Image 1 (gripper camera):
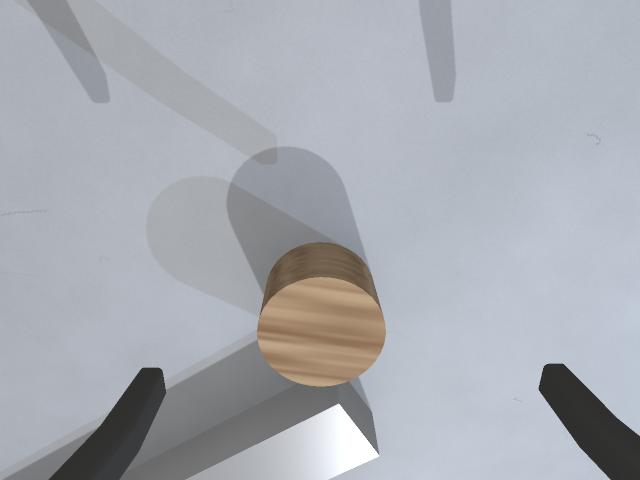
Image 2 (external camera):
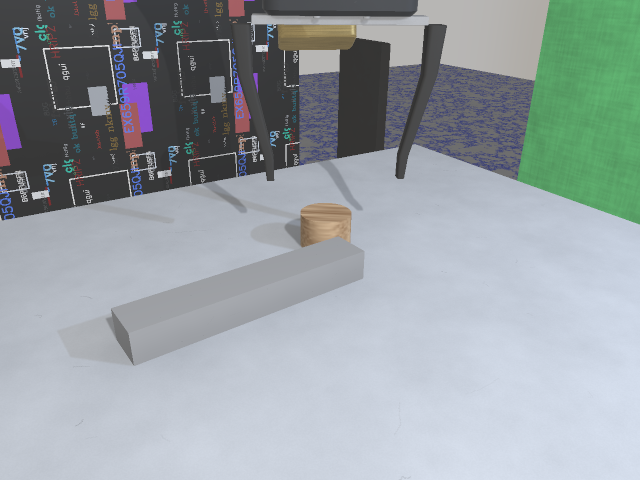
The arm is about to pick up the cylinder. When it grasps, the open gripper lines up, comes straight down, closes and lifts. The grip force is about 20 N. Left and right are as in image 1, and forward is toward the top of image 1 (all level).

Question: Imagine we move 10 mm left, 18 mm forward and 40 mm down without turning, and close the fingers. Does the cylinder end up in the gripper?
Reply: No.
